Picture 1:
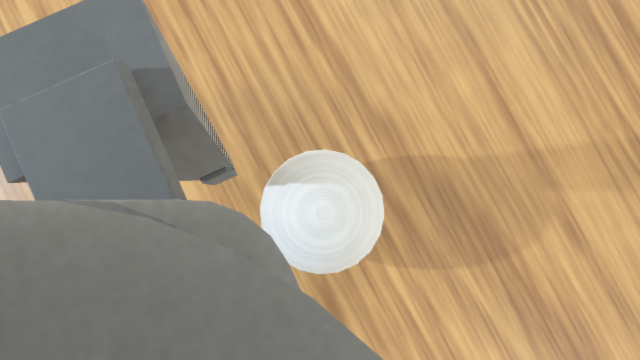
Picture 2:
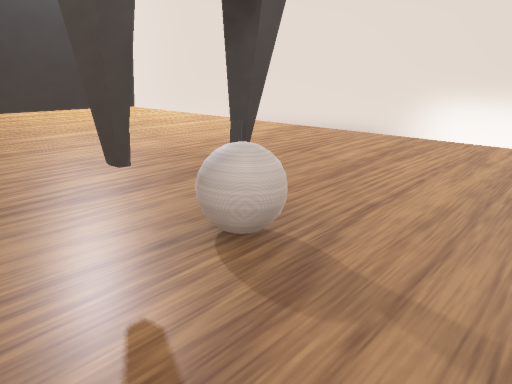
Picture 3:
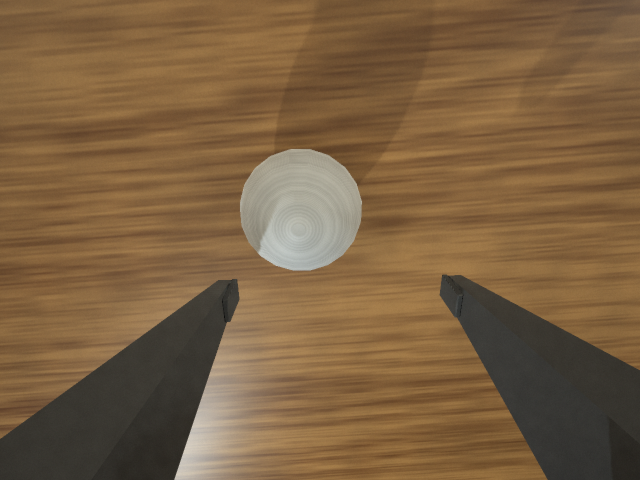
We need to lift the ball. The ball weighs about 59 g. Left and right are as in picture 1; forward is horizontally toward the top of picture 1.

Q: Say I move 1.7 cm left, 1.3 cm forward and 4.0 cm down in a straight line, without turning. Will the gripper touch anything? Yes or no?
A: No
